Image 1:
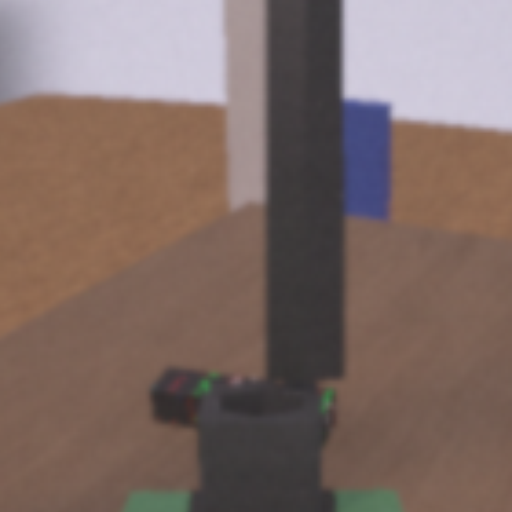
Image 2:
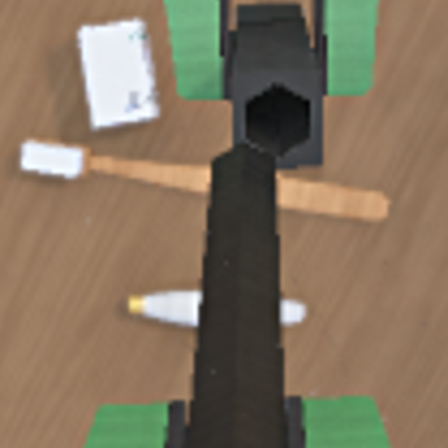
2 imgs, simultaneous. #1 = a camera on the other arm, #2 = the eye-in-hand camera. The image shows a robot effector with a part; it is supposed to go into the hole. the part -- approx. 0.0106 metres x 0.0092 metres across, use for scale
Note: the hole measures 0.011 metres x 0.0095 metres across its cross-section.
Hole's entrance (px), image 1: [260, 401]
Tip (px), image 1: [304, 375]
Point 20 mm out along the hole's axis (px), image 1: [256, 220]
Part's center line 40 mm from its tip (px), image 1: [303, 41]
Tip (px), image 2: [244, 174]
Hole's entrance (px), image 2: [277, 121]
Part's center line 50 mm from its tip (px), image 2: [239, 396]
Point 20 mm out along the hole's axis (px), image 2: [282, 169]
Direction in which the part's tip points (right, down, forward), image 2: [0.01, -0.42, 0.91]
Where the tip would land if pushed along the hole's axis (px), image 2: [244, 172]
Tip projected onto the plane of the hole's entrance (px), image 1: [304, 381]
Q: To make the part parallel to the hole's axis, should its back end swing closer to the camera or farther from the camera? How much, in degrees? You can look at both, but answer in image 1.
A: Closer, 6.5°
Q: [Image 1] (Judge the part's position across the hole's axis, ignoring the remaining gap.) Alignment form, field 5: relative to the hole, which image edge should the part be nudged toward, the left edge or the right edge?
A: Left edge
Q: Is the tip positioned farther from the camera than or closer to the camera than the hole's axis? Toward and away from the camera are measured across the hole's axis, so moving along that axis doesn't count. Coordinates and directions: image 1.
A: Farther
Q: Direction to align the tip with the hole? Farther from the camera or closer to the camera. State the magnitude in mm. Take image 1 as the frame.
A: Closer, 8 mm
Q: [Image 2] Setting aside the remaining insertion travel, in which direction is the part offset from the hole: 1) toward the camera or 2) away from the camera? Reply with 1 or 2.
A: 2
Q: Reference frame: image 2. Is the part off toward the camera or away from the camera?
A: away from the camera
